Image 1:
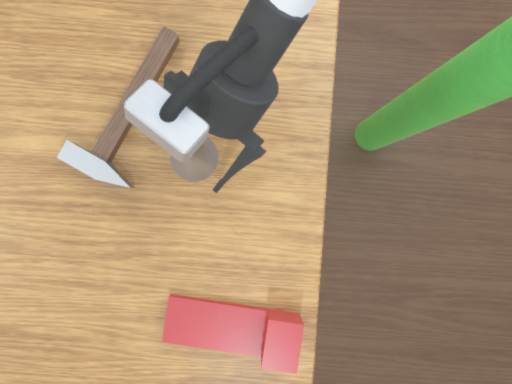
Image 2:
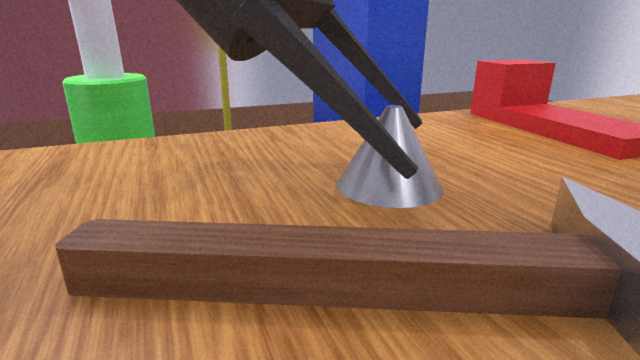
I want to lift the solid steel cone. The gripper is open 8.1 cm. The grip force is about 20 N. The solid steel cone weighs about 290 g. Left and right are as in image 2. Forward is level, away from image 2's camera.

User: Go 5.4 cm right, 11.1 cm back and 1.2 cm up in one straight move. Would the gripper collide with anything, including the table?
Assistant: No.
